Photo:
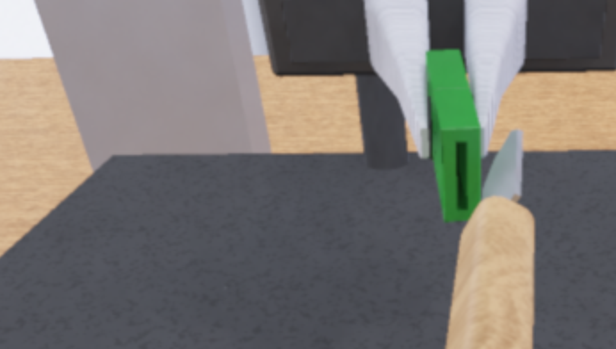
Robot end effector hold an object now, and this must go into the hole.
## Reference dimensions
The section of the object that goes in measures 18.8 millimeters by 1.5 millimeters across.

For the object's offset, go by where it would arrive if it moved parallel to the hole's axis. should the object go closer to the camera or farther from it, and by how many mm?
farther from the camera, 6 mm
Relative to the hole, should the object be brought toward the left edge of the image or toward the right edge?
It should be brought toward the left edge.
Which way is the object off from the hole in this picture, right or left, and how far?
Right, 13 mm
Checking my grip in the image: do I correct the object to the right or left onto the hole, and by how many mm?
Left, 13 mm
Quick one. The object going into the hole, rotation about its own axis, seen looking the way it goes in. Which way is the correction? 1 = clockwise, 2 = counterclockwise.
2
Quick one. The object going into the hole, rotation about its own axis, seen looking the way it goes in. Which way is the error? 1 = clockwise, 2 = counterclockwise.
1
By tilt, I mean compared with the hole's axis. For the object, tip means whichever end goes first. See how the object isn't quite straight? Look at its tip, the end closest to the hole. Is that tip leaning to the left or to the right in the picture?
Right
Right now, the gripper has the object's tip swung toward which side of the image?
Right
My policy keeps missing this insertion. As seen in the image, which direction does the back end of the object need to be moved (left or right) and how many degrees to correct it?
Right, 10 degrees
